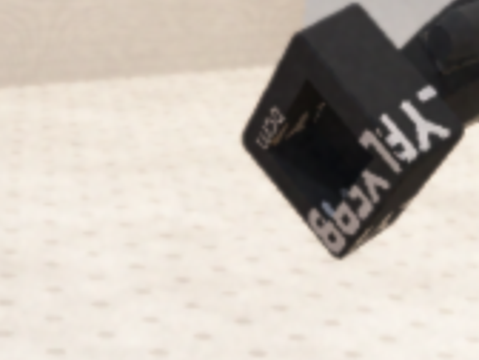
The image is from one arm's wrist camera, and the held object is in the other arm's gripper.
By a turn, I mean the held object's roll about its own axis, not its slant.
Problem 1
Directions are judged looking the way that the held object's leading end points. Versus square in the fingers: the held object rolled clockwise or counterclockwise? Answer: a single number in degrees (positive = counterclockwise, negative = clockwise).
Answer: -4
